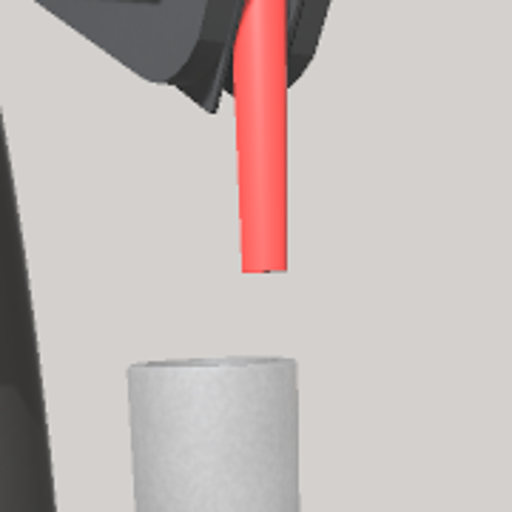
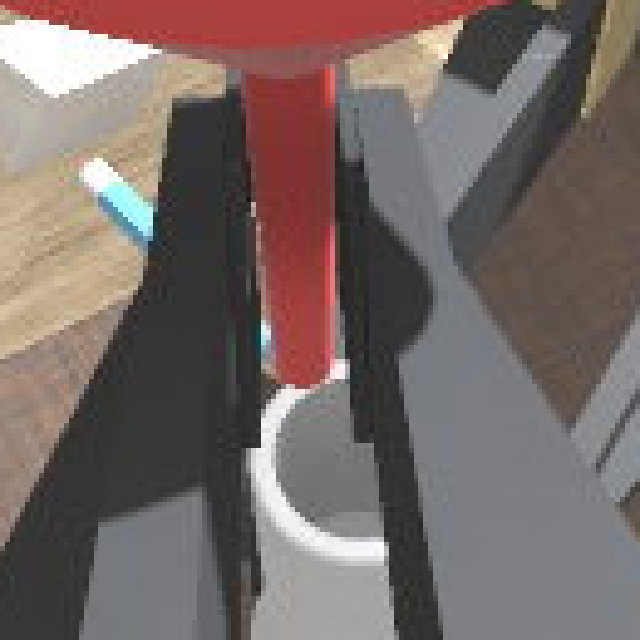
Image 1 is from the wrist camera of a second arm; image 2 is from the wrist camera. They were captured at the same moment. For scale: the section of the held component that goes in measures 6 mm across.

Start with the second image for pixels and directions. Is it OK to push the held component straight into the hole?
Not yet. Move the held component 4.6 mm right and 3.9 mm towards the camera. Then slide it straight in.
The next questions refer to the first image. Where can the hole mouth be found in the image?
(212, 361)
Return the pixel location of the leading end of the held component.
(264, 271)
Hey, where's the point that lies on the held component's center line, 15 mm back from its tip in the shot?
(261, 118)
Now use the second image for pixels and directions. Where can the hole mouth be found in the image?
(361, 455)
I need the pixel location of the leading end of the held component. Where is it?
(303, 361)
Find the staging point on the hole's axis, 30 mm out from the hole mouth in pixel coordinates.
(362, 267)
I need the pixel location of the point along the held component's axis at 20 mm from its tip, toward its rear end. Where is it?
(295, 227)
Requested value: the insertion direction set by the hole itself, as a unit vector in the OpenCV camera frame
[0.04, 0.61, 0.79]
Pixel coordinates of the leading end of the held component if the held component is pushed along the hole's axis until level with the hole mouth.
(306, 414)
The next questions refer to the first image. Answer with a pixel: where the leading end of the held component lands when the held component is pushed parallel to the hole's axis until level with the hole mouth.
(266, 360)
